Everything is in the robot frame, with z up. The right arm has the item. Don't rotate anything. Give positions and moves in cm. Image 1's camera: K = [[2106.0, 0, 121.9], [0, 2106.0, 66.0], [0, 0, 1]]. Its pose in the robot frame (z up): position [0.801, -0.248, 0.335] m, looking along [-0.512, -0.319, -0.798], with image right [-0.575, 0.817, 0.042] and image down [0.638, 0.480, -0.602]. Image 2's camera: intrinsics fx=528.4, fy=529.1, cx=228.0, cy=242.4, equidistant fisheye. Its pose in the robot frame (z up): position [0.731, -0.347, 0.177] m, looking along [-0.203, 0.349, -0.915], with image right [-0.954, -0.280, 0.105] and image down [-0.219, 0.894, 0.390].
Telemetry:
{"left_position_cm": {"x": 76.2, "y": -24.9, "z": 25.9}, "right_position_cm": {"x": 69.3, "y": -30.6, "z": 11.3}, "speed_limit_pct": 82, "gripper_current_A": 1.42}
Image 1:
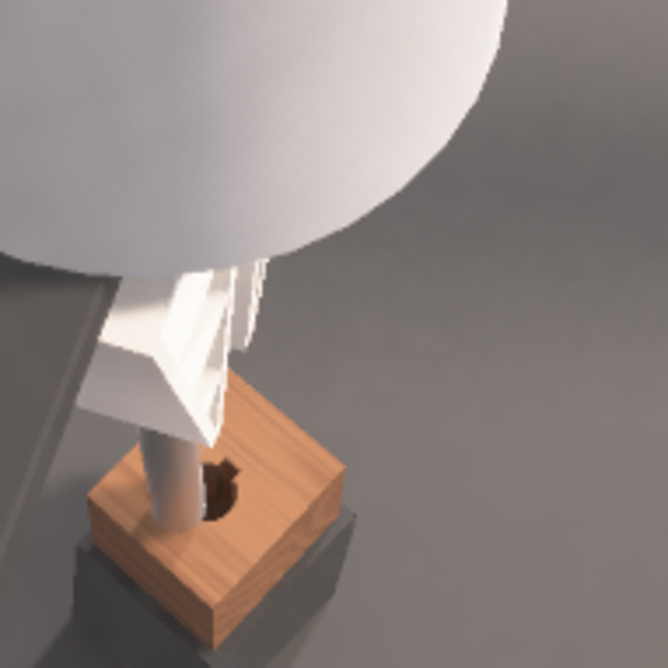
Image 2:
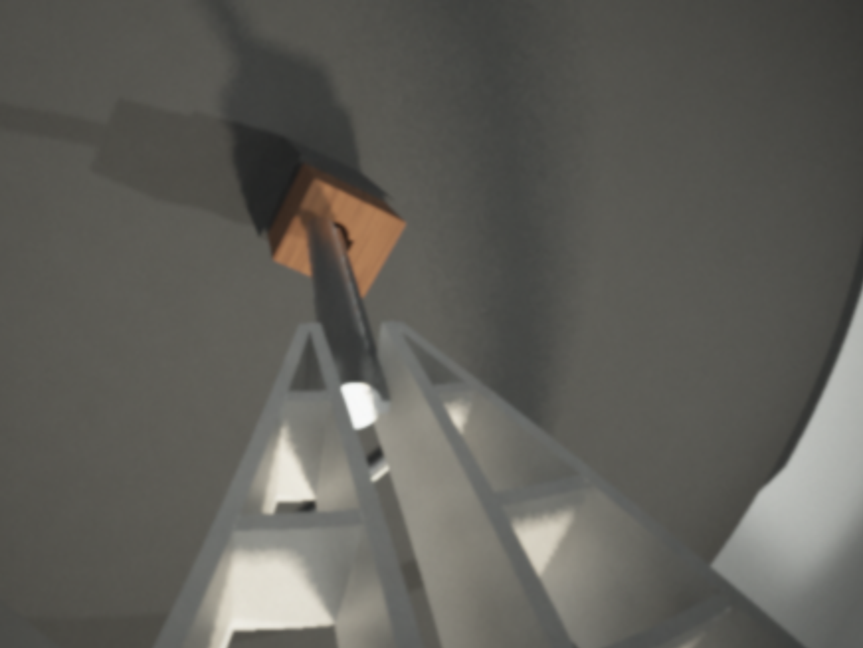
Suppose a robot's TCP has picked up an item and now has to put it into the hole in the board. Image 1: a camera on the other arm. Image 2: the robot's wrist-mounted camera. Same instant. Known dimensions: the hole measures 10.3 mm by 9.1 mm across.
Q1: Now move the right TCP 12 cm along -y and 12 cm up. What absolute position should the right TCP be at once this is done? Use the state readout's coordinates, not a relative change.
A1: {"x": 69.3, "y": -42.6, "z": 23.3}
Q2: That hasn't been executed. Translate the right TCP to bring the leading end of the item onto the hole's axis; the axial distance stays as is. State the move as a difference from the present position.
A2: {"x": -0.5, "y": 0.2, "z": 0.1}
